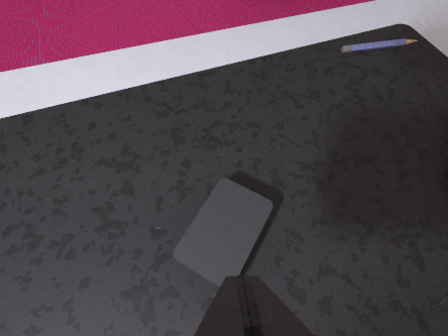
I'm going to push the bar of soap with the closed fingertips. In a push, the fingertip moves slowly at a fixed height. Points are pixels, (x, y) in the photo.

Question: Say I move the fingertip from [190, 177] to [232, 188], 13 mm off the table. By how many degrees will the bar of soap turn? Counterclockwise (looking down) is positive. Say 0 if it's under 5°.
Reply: -25
